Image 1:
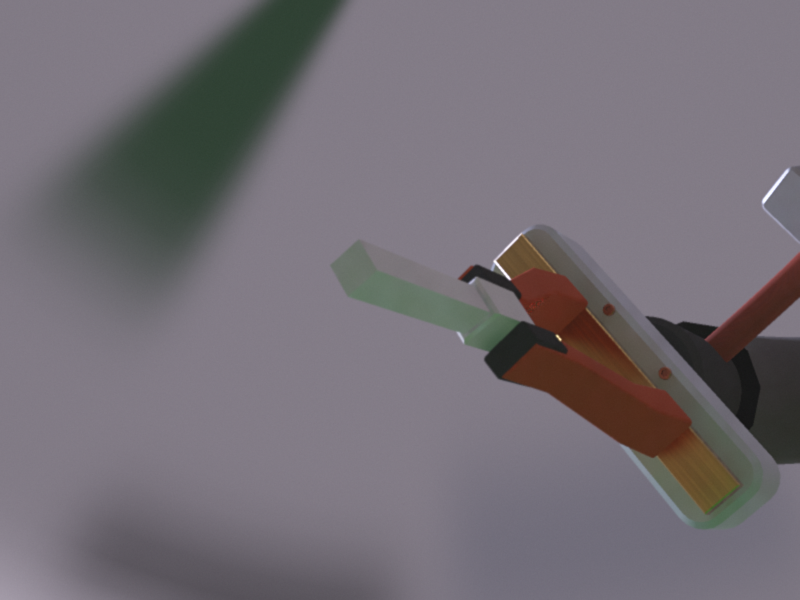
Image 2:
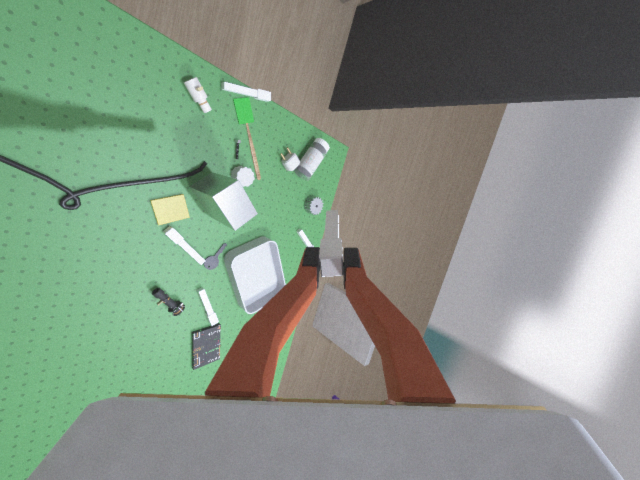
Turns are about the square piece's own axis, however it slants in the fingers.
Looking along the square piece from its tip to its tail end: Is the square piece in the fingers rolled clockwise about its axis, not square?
Yes
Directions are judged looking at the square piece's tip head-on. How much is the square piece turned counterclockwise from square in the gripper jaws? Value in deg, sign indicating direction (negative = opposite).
-6
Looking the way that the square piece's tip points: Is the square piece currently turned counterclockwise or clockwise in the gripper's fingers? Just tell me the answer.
Counterclockwise
